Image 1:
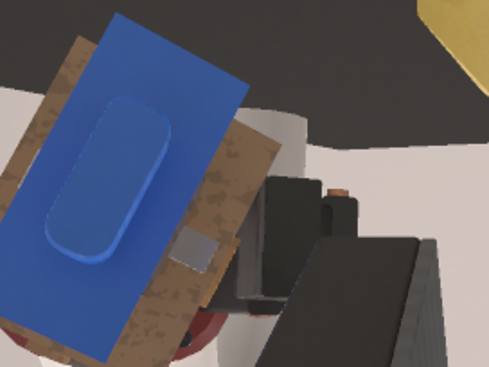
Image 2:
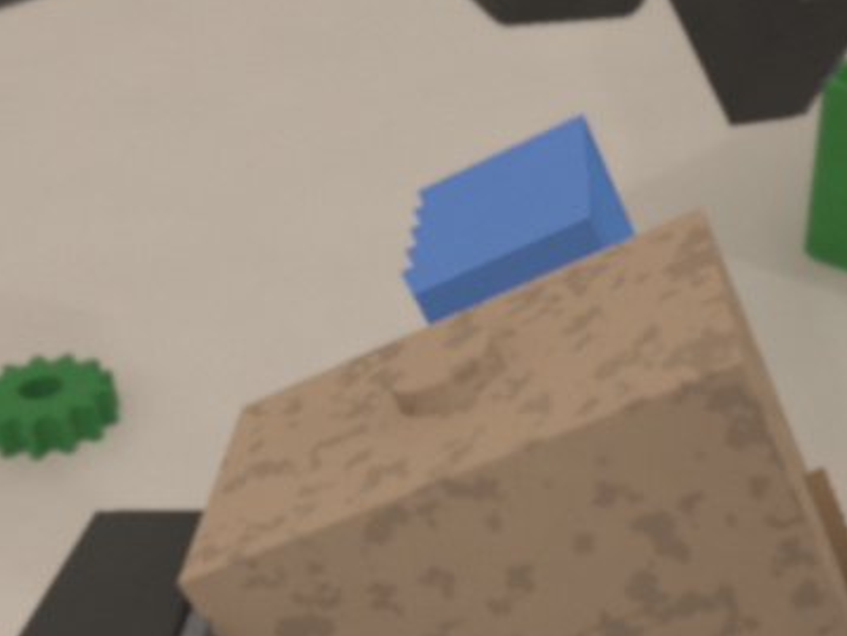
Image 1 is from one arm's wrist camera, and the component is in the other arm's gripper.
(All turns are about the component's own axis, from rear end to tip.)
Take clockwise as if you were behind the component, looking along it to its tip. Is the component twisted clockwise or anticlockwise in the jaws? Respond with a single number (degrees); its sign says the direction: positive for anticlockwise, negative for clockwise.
24
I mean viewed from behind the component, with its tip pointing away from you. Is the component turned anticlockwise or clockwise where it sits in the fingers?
Anticlockwise
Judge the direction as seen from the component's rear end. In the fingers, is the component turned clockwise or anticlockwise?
Anticlockwise
